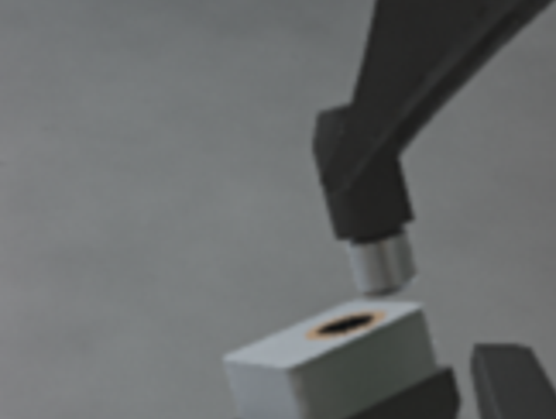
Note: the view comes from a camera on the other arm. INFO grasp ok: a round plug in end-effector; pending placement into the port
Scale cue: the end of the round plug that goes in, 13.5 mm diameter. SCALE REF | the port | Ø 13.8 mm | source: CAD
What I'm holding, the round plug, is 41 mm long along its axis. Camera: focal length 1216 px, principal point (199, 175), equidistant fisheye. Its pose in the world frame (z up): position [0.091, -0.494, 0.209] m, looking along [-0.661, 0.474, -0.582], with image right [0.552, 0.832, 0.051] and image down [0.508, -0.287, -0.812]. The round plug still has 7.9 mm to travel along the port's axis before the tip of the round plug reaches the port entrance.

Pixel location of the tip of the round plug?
(390, 290)

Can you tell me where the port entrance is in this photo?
(345, 325)

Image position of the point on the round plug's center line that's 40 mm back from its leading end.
(344, 109)

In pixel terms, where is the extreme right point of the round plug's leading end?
(411, 284)

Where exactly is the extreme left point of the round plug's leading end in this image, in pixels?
(369, 295)

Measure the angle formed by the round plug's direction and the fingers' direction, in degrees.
48°

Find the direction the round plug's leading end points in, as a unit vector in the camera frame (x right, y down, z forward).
[0.26, 0.96, 0.08]

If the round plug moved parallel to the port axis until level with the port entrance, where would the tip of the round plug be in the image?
(399, 324)

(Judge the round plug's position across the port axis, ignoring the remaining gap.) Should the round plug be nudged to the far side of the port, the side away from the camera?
Yes

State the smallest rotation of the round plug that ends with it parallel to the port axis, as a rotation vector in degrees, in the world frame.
[1, 0, 1]

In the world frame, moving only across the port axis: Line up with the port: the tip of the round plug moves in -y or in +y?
-y
